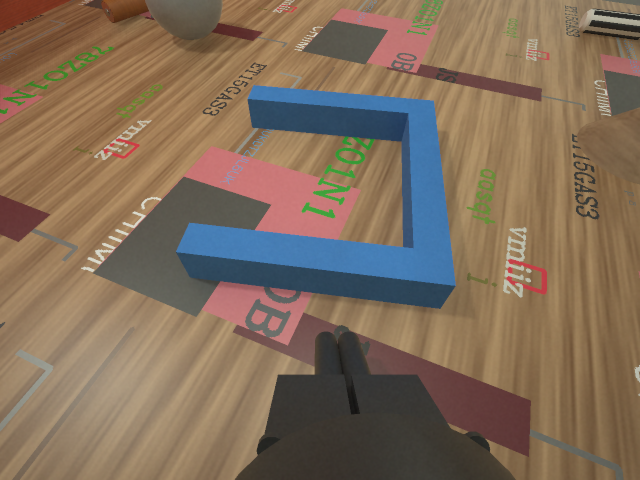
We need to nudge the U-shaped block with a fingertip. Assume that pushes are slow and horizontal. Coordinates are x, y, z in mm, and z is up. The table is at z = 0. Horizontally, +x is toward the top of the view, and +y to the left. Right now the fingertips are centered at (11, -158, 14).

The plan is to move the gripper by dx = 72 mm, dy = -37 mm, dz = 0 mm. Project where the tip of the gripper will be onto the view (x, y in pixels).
(397, 223)

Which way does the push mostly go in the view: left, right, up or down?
up

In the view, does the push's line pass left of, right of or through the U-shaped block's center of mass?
Right of it

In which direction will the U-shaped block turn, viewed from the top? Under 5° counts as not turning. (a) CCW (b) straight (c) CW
a
